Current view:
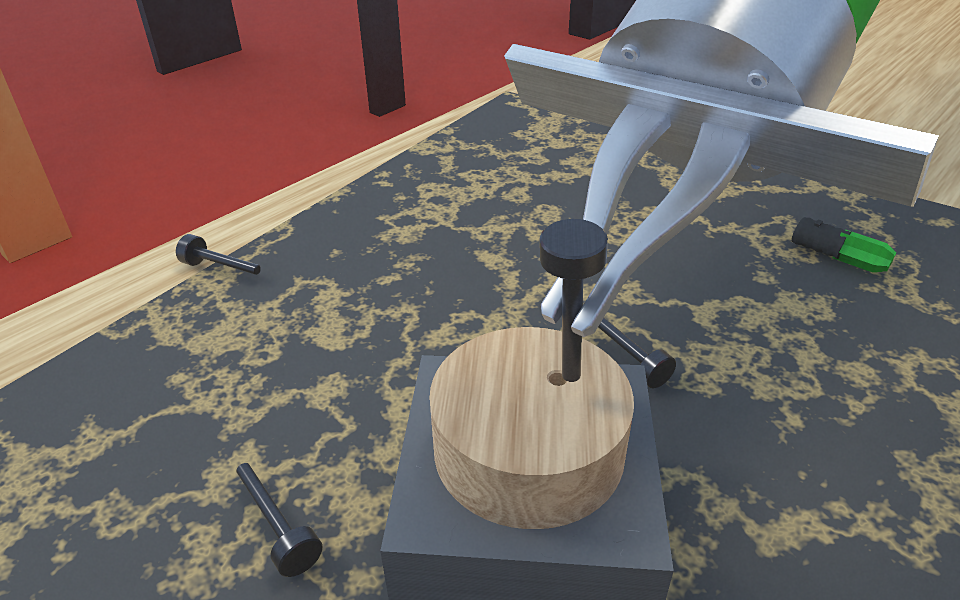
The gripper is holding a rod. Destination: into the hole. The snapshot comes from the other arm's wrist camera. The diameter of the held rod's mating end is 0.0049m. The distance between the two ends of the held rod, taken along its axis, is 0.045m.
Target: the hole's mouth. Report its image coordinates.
[558, 377]
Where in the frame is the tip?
[571, 376]
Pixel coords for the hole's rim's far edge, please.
[558, 371]
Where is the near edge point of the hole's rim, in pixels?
[557, 384]
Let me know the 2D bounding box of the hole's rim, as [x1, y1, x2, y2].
[548, 371, 567, 384]
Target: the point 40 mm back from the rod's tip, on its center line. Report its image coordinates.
[573, 255]
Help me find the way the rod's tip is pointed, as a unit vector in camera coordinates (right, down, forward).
[0.07, 0.76, 0.64]
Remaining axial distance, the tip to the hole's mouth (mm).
8.3 mm
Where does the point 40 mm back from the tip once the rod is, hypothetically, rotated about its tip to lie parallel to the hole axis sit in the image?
[582, 251]
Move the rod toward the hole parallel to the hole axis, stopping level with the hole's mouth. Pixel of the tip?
[569, 398]
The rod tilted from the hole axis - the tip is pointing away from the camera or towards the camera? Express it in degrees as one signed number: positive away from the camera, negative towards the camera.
2.8
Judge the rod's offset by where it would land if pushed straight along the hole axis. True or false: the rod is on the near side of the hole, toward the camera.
True
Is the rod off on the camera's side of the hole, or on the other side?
the camera's side
